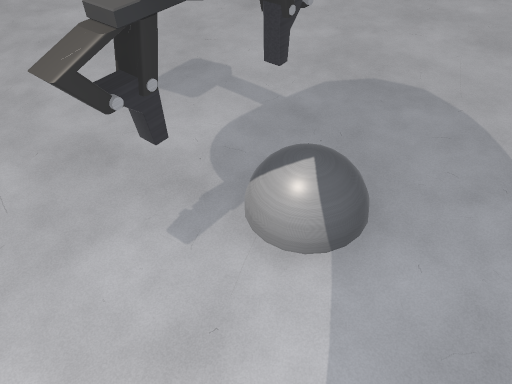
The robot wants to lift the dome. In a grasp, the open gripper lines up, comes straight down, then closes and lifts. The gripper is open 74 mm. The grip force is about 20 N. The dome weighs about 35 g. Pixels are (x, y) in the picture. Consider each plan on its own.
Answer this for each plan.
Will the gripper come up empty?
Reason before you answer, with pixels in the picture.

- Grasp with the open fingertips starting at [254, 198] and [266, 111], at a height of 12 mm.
Way in: a finger hits the dome at [264, 184].
Answer: Yes

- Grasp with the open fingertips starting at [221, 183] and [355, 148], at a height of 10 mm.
Way in: clear.
The fingers overlap it by 16 mm from their tips.
They meet a corner or a slope.
That's too steep for friction to hold.
Answer: Yes
